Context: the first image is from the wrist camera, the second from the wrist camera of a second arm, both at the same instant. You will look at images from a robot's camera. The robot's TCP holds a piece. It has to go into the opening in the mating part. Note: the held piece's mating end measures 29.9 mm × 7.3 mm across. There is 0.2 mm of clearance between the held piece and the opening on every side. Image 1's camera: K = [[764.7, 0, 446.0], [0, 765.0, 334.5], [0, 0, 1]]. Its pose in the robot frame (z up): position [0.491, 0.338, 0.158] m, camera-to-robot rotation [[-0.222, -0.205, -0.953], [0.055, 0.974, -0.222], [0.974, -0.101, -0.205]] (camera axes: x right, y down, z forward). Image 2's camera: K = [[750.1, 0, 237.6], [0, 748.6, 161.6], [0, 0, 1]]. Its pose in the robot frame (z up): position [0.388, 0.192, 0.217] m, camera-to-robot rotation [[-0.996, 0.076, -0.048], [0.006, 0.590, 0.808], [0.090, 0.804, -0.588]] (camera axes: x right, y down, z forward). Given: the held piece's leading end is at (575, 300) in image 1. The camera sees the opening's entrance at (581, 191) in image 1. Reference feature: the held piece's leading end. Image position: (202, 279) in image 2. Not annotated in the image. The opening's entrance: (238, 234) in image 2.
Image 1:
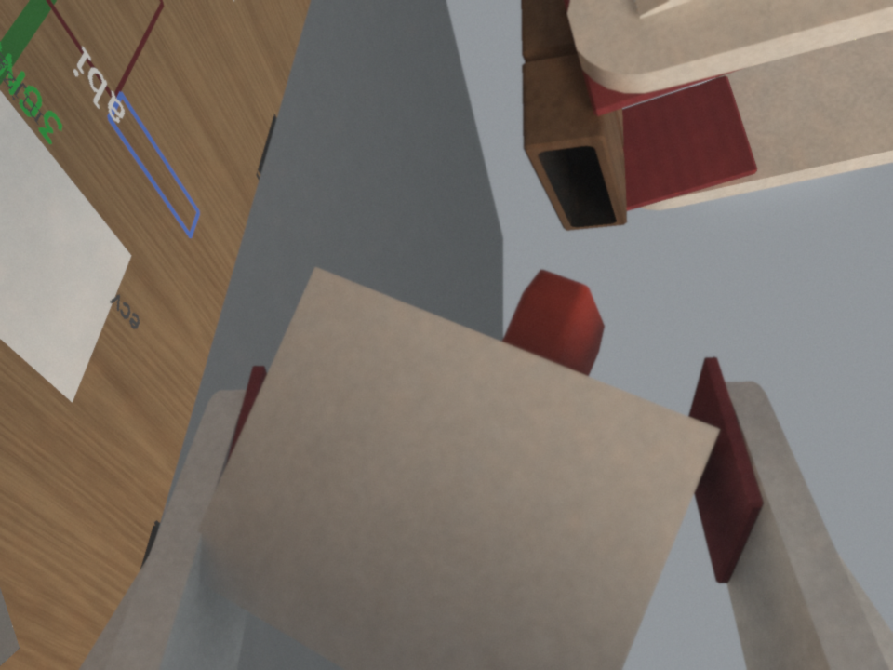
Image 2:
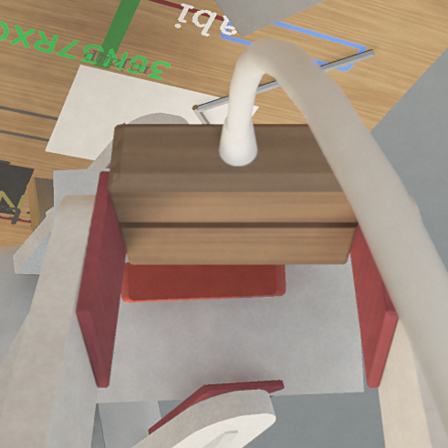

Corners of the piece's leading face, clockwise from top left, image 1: (539, 267), (588, 285), (605, 327), (566, 312)
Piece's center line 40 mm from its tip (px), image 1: (459, 575)
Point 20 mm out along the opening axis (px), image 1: (585, 322)
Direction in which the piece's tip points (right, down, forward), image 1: [0.40, -0.92, 0.06]
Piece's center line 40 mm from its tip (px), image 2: (211, 277)
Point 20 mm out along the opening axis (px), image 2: (238, 285)
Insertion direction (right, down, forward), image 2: [0.00, -0.54, -0.84]
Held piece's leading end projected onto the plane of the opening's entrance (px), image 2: (197, 232)
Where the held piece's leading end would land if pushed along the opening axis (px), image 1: (572, 175)
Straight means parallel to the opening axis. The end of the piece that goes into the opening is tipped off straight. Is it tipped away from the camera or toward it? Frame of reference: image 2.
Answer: toward
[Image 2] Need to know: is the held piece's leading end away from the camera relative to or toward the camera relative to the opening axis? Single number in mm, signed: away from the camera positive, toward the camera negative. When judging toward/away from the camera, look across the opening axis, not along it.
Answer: 0.7
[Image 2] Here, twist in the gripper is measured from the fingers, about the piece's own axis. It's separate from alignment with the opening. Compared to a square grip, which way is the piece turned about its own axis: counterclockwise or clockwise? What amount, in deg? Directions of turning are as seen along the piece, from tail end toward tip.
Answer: Counterclockwise, 14°
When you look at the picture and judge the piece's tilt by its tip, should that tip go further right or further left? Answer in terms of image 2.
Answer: The tip should go further right.
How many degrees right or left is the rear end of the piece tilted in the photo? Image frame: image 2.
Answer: 2° right.
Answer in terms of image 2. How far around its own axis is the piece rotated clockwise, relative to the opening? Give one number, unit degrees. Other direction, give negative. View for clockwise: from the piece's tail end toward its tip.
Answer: 2
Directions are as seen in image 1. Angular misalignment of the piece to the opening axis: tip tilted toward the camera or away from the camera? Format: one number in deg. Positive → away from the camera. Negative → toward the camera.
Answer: -4
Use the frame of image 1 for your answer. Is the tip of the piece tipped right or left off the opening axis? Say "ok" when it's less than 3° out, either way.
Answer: Right
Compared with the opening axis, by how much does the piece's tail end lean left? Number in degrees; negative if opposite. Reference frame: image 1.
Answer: 24
